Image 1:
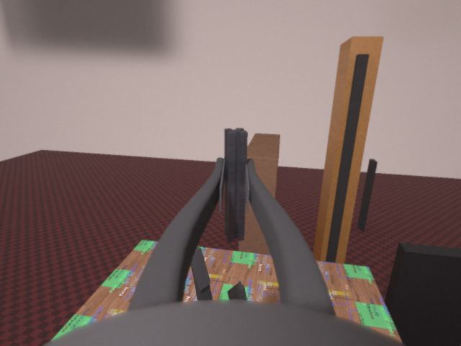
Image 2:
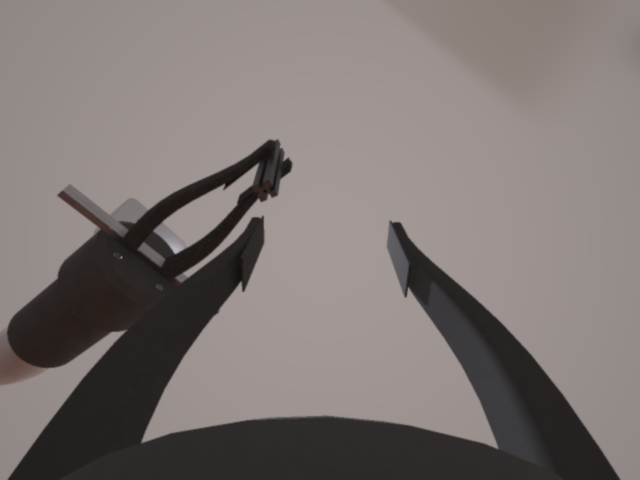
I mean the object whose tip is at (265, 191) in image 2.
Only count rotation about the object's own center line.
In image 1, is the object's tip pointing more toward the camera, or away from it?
Away
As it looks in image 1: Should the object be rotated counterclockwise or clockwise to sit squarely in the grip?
Clockwise
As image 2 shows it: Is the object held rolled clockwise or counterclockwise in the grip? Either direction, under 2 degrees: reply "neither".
Clockwise
